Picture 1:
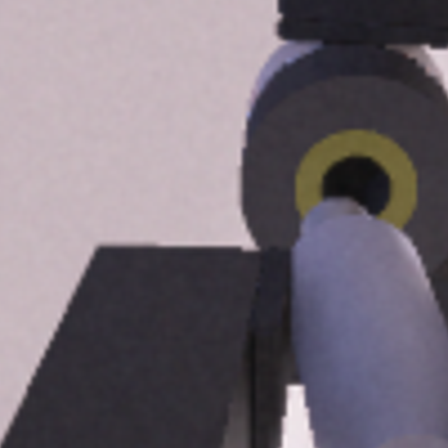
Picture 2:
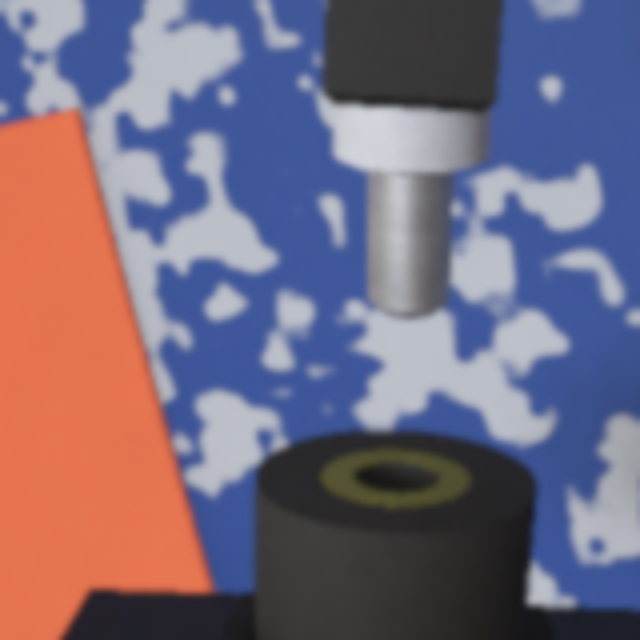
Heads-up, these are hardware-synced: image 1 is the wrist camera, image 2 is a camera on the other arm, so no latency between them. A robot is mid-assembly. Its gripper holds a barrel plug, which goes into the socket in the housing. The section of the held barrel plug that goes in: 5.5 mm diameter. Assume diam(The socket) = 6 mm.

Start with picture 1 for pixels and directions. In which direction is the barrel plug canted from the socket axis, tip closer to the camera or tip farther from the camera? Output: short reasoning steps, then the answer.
If it were straight, the barrel plug would be seen about 18° from end-on
It's seen about 21° from end-on
Its back end leans 21 - 18 = 3° farther from the camera, so its tip points closer to the camera
Final answer: Closer
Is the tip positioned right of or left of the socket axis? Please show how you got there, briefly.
Tip at (336, 228), socket at (356, 189)
Gap along the axis ≈ 11.5 mm
Pushed straight in, it lands at (334, 184)
Its miss has a component of 21.9 px left
Scale that way ≈ 12.07 px/mm
Offset = 21.9 / 12.07 = 1.8 mm
Final answer: Left
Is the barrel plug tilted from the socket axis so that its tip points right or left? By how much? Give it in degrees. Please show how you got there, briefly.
Tip at (336, 228)
30 mm back along its center line: (386, 395)
If it were straight, that would be at (343, 383)
The difference has a component of 42.0 px right
At about 16.28 px/mm, that's 42.0 / 16.28 = 2.6 mm
Its back end leans asin(2.6 / 30) = 5° that way, so its tip points left
Final answer: 5° left
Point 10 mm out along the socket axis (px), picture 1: (359, 227)
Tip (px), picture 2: (409, 309)
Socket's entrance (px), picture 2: (396, 477)
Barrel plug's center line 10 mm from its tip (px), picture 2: (411, 166)
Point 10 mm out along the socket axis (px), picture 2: (402, 338)
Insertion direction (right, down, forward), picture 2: [-0.04, 0.88, 0.48]
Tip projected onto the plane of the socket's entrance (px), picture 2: (402, 467)
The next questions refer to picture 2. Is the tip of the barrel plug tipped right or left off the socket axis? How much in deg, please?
2° right
